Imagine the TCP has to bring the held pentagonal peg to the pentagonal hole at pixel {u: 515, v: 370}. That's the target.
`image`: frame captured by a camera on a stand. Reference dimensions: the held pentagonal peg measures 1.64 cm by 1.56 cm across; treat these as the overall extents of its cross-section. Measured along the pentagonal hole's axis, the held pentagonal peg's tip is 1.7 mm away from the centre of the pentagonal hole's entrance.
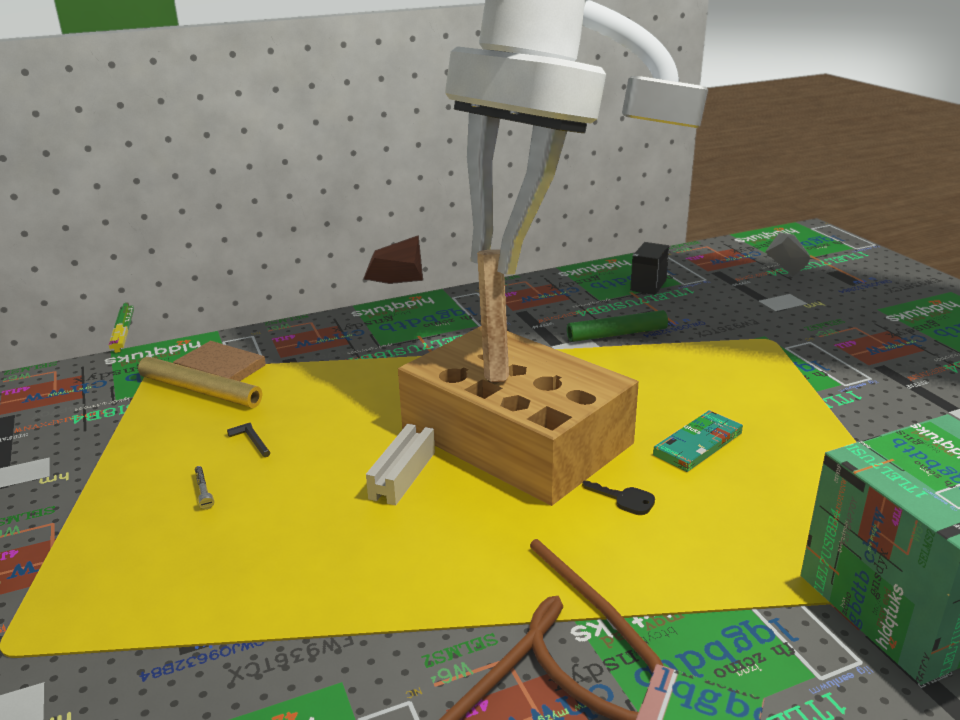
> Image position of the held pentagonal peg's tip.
(497, 379)
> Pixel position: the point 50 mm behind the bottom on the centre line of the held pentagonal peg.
(493, 304)
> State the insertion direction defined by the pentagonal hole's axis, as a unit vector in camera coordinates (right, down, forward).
[0.02, 0.88, 0.48]
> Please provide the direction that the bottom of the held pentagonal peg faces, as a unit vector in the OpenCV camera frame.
[0.06, 0.96, 0.28]
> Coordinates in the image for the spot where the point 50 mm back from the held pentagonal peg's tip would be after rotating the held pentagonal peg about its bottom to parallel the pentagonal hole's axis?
(496, 309)
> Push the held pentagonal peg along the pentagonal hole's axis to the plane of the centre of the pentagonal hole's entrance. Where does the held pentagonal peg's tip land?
(497, 381)
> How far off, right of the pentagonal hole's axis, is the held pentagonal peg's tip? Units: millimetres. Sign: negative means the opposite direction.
-12.3
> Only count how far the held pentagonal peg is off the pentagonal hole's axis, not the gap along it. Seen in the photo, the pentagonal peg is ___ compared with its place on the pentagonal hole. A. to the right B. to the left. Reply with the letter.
B
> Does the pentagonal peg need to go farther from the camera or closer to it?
Farther from the camera, by 14.7 mm.
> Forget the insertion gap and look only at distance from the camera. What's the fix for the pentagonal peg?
Move it away from the camera.
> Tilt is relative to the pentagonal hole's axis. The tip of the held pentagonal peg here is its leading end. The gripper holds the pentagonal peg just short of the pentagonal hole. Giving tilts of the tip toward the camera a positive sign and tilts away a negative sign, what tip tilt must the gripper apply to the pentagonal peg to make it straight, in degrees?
-12°
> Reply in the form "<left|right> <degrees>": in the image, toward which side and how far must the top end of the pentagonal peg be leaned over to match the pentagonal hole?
right 2
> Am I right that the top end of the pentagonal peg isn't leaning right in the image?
Yes
